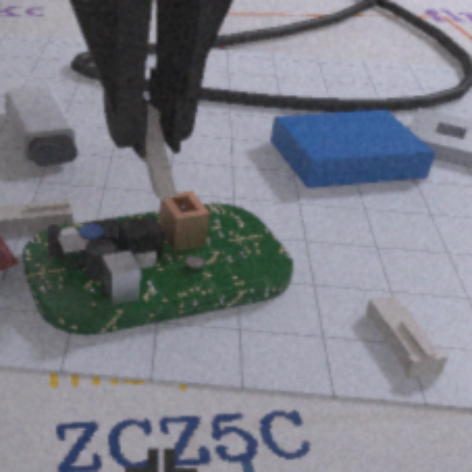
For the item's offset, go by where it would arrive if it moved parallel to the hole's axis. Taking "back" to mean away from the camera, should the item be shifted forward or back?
back

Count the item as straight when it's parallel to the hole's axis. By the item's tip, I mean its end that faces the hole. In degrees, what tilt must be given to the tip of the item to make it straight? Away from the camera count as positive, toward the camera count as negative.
+10.1°

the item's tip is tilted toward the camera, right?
yes

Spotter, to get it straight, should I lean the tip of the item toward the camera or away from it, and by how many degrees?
Away from the camera, 10.1°

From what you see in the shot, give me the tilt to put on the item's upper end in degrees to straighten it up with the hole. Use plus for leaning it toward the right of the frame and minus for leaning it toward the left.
17.9°

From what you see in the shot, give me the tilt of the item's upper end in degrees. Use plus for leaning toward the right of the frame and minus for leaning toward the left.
-17.9°

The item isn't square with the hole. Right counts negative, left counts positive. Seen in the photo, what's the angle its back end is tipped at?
17.9°

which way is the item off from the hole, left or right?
left

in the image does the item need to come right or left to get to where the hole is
right
